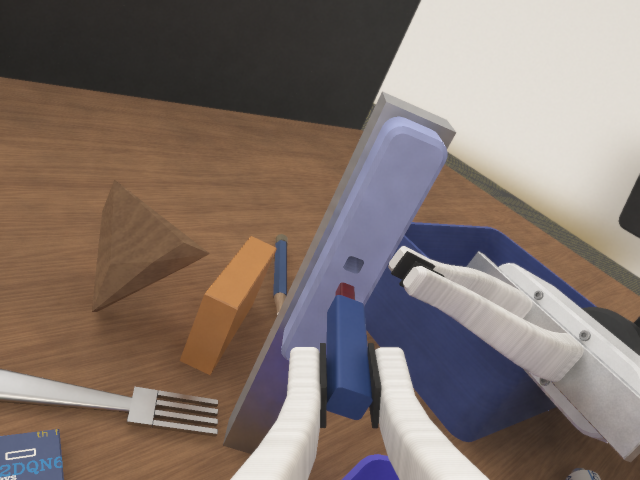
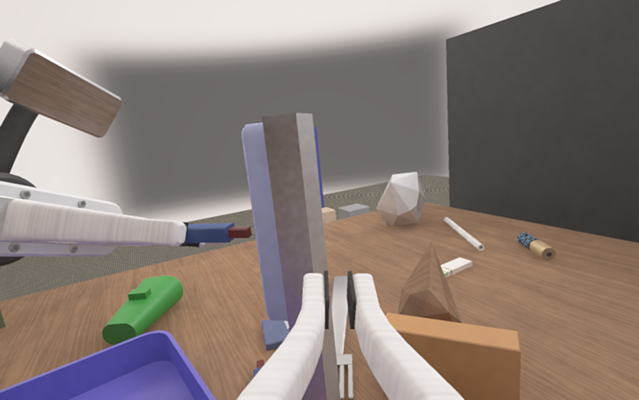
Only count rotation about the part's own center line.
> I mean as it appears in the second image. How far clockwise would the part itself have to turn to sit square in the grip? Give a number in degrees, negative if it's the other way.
22
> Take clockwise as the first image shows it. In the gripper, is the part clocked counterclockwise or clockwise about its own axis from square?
clockwise
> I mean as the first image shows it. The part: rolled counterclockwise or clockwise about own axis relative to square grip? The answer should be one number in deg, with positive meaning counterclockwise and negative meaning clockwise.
-22
